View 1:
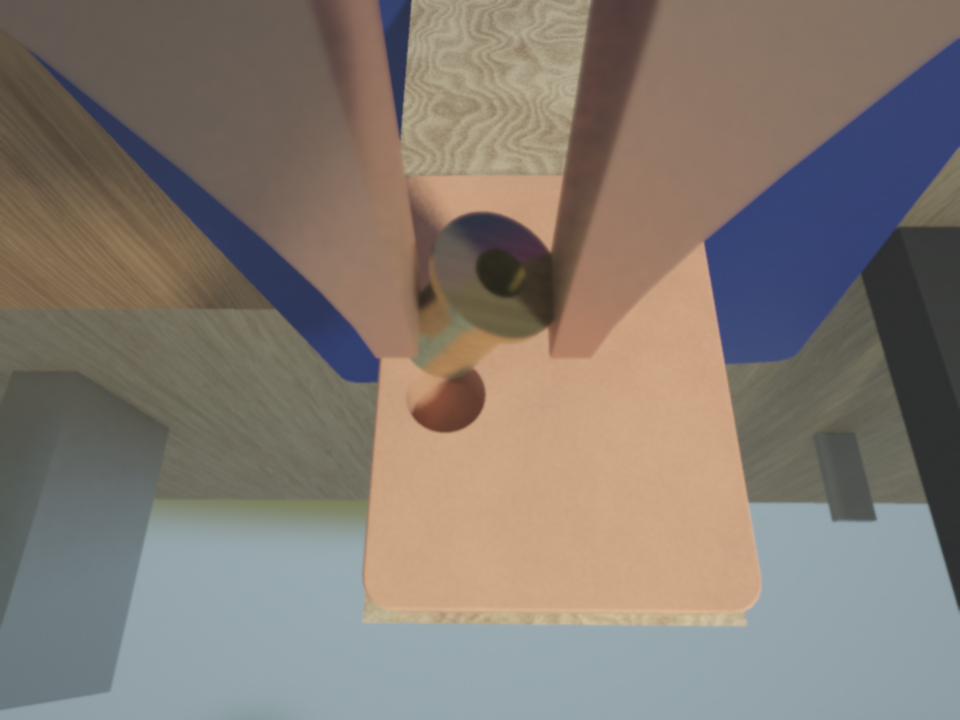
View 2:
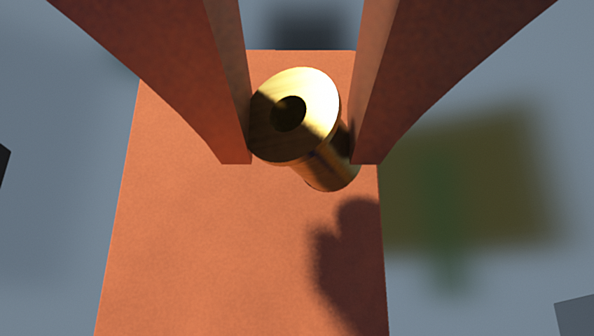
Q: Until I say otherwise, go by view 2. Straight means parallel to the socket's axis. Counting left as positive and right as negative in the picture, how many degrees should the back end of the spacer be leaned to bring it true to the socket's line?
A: -24.4°
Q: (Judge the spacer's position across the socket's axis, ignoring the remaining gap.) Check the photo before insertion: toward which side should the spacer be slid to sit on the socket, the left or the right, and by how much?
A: The left, 0.9 mm
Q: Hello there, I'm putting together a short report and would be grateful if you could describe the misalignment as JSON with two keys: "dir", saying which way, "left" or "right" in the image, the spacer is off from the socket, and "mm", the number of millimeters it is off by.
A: {"dir": "right", "mm": 0.9}
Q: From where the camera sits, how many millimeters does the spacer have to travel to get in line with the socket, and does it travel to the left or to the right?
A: 0.9 mm, to the left
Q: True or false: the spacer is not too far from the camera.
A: True
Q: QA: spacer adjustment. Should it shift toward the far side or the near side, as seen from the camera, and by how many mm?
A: Far side, 5.6 mm
